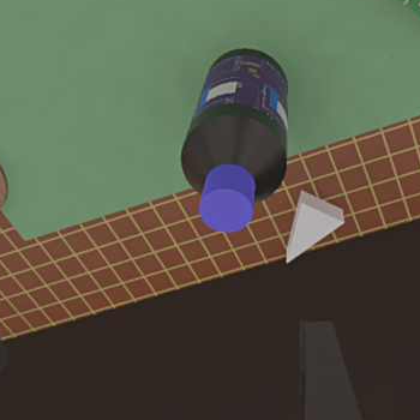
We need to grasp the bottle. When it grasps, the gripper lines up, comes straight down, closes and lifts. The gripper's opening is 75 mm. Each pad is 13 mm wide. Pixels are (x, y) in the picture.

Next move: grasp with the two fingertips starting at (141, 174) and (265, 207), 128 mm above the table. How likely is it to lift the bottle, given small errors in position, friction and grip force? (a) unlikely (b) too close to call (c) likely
b
